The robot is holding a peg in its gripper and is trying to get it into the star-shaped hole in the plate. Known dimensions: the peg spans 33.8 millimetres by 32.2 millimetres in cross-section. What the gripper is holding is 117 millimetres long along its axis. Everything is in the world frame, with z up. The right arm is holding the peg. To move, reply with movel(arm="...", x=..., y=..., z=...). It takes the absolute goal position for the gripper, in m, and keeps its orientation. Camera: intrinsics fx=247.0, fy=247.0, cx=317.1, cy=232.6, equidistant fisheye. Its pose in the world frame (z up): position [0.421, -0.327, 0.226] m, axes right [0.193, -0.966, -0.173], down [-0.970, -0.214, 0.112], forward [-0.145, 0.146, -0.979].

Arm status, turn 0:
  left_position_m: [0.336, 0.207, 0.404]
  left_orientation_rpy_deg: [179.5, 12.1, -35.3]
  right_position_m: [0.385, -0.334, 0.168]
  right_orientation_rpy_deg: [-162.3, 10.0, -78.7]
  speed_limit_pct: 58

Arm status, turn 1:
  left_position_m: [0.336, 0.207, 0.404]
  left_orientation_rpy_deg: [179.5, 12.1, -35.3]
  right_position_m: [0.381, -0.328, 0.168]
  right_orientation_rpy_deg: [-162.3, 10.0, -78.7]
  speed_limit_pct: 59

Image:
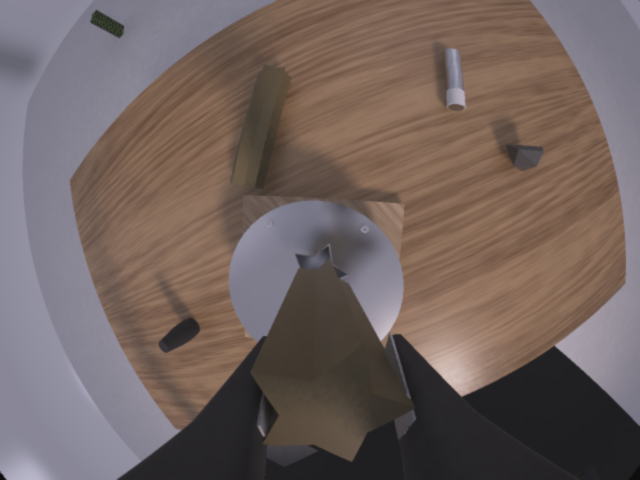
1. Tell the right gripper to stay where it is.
movel(arm="right", x=0.381, y=-0.328, z=0.168)
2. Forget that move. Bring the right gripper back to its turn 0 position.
movel(arm="right", x=0.385, y=-0.334, z=0.168)
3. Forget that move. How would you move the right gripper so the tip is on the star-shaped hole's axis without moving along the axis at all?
movel(arm="right", x=0.379, y=-0.323, z=0.168)
